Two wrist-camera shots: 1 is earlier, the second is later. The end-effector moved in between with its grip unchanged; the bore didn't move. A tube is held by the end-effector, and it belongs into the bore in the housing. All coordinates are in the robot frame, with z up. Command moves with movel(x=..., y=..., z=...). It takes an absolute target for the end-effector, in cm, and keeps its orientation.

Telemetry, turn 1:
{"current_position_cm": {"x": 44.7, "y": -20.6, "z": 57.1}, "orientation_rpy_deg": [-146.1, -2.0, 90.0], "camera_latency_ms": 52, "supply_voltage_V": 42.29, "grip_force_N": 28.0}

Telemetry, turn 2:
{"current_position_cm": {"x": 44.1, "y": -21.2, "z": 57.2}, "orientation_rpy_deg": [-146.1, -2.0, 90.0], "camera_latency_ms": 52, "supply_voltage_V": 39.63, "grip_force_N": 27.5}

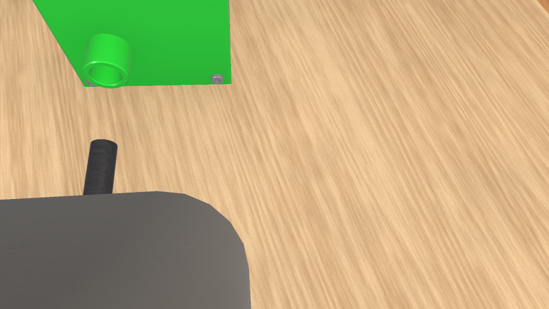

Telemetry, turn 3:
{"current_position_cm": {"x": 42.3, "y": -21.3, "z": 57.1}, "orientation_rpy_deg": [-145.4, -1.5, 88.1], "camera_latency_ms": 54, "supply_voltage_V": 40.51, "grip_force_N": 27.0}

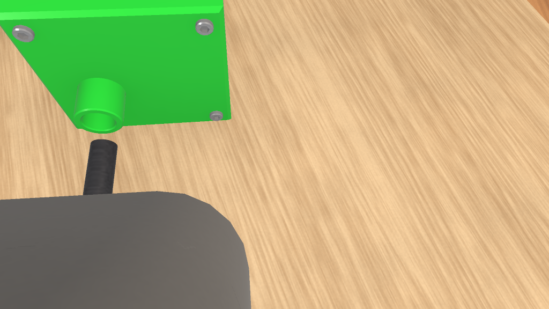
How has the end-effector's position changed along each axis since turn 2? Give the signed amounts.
{"x": -1.8, "y": -0.1, "z": -0.1}
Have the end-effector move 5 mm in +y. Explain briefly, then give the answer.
Now at {"x": 42.3, "y": -21.3, "z": 57.1}
Move by {"x": 0.0, "y": 0.5, "z": 0.0}
x: 42.3 + 0.0 = 42.3
y: -21.3 + 0.5 = -20.8
z: 57.1 + 0.0 = 57.1
=> movel(x=42.3, y=-20.8, z=57.1)
